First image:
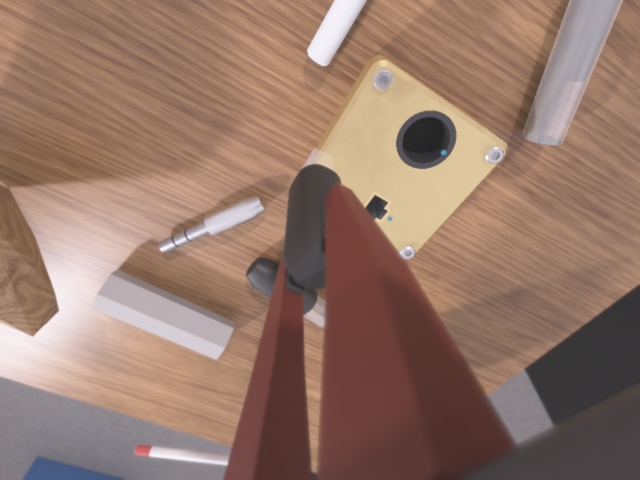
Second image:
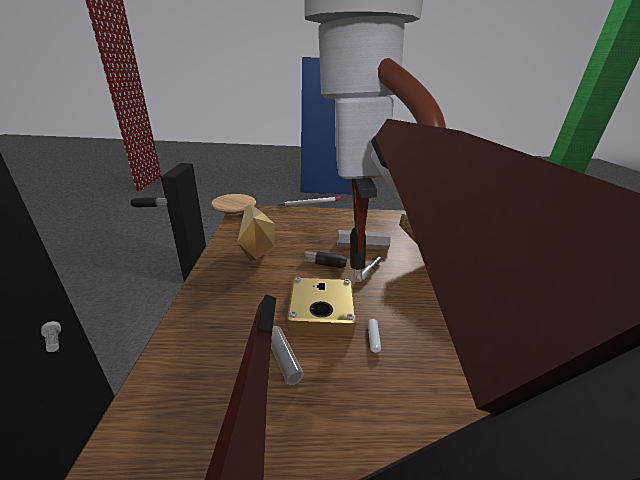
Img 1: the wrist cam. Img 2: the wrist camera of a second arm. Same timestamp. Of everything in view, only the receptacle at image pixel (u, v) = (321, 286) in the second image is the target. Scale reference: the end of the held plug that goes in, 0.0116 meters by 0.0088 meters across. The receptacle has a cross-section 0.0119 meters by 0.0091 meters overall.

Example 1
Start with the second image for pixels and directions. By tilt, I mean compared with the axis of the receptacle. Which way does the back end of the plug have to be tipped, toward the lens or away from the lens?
Toward the lens
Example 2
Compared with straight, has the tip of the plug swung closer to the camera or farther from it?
closer
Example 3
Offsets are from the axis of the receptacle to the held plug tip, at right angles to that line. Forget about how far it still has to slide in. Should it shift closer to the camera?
No
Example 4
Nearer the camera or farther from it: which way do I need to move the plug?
Farther from it.
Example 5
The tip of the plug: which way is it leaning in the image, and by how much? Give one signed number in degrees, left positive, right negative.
-6°
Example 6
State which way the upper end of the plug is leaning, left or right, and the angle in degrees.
Left, 6 degrees
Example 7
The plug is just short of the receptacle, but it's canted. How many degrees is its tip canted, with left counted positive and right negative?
-6°
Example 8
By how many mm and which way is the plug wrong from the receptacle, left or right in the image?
34.6 mm right
